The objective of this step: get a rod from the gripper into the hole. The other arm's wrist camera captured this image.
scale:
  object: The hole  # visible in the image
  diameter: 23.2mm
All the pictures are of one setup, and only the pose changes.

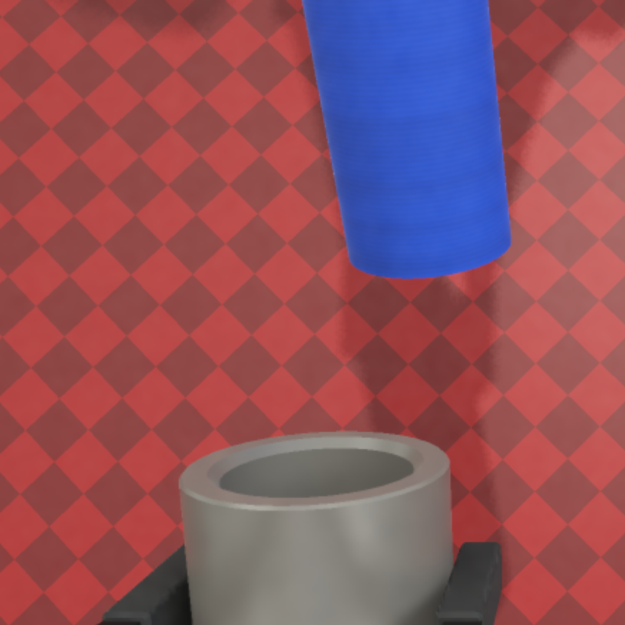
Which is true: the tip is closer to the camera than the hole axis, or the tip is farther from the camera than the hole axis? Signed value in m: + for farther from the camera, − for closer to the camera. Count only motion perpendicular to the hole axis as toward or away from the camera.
+0.0204

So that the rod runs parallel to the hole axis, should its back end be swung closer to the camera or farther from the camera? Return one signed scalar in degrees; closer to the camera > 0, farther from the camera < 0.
-15.4
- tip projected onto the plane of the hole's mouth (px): (436, 417)

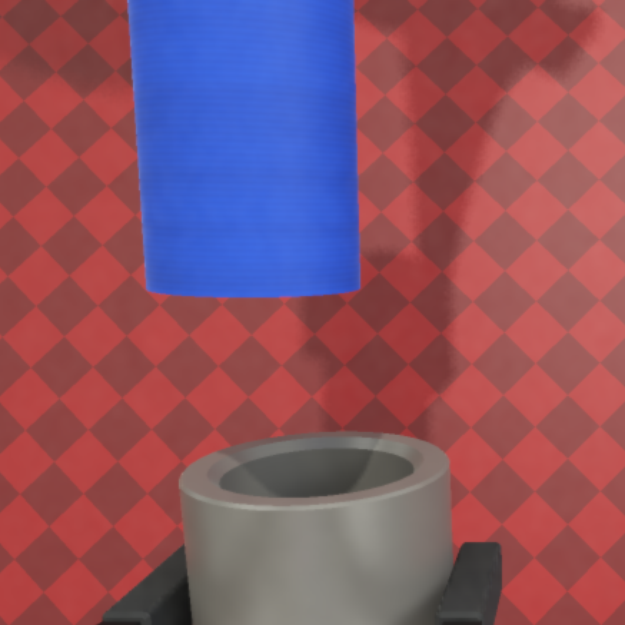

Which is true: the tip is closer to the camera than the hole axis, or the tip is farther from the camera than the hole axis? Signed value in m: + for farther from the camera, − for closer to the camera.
-0.0060

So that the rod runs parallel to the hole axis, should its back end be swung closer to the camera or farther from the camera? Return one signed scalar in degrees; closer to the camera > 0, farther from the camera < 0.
+1.9
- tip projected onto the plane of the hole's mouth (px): (271, 482)

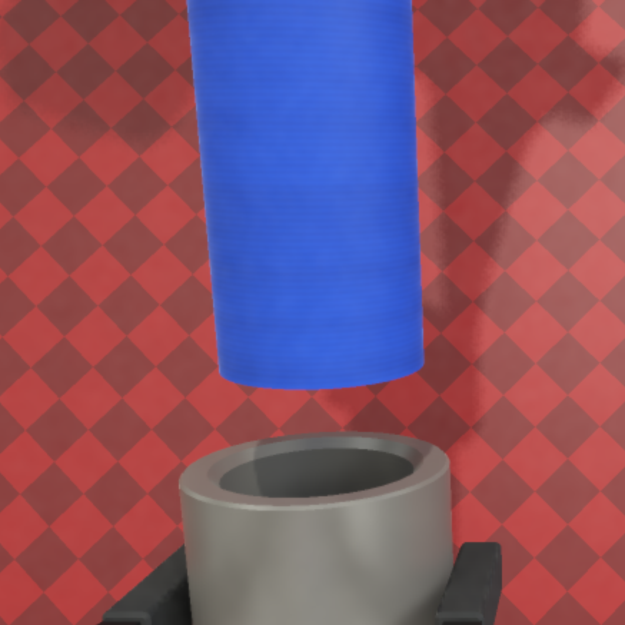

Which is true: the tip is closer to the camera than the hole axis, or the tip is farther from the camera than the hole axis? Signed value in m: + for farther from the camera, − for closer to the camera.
-0.0068

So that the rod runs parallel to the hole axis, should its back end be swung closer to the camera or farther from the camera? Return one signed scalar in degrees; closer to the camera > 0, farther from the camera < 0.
-1.6
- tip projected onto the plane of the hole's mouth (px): (331, 479)

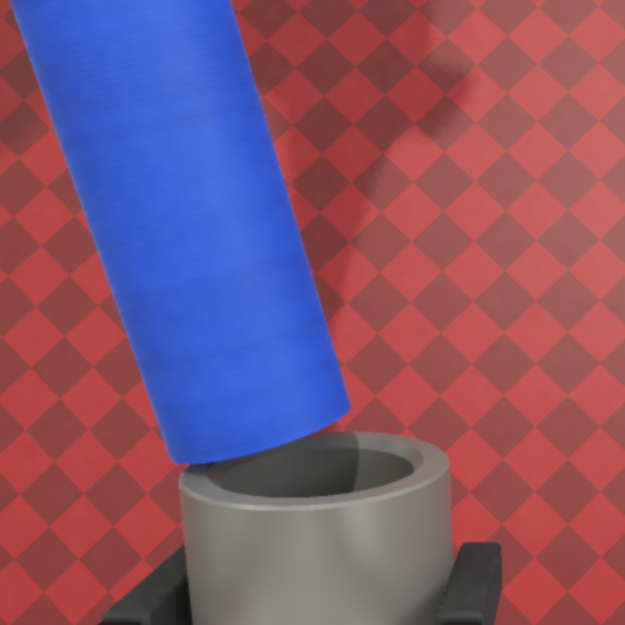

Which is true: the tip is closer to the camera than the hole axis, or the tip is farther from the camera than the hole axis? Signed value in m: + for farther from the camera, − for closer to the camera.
+0.0056
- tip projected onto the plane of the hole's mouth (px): (264, 456)

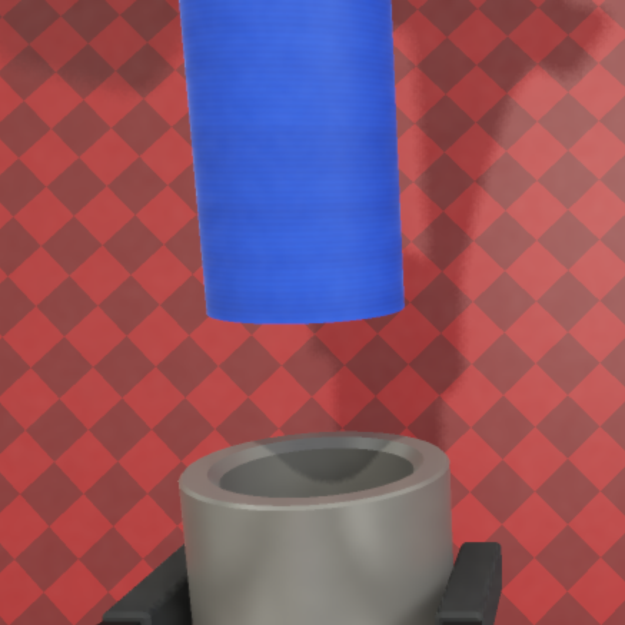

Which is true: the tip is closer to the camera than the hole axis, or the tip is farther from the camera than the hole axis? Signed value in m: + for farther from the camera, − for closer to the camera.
0.0000

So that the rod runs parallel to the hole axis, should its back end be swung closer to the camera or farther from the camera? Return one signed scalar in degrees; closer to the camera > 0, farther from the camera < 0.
0.0
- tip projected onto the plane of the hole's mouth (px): (318, 464)

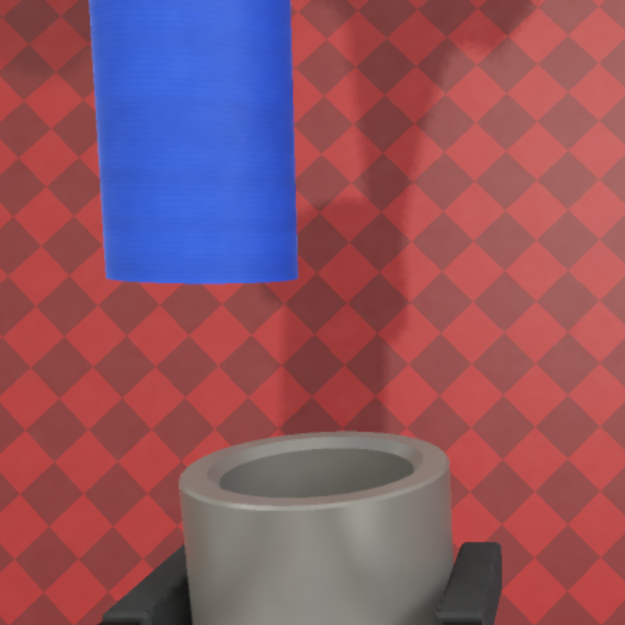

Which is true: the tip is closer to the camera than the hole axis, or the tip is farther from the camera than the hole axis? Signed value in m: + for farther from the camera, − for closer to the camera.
+0.0122

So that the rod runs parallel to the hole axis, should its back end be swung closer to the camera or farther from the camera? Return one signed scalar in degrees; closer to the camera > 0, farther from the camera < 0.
+2.7
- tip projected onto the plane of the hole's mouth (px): (219, 446)
